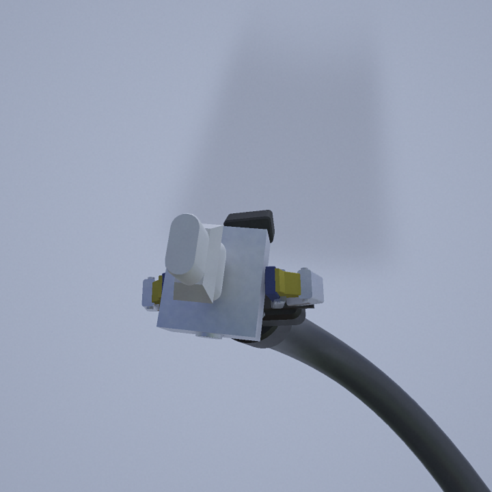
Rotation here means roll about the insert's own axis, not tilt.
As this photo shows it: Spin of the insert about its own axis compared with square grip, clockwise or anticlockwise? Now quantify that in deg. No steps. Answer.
8 deg clockwise
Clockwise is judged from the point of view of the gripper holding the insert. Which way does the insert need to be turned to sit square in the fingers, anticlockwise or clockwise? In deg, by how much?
8 deg clockwise
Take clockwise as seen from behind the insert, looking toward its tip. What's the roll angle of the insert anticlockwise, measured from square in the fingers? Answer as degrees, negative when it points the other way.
8
